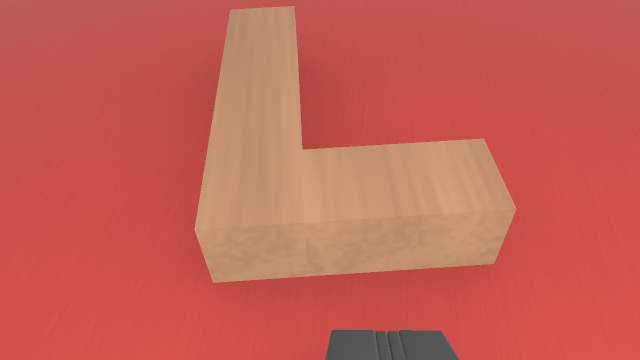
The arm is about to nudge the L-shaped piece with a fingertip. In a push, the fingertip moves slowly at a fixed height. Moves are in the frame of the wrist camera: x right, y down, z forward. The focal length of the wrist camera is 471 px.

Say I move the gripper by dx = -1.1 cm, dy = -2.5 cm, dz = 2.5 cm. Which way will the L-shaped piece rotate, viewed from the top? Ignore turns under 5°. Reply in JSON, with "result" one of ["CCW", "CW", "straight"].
{"result": "straight"}

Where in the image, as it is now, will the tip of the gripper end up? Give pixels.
(329, 227)

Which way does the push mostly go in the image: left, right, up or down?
up

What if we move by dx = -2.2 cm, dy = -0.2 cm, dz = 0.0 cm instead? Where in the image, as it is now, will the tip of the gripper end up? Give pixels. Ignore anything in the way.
(281, 349)

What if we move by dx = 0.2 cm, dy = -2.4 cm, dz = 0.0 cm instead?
(396, 244)
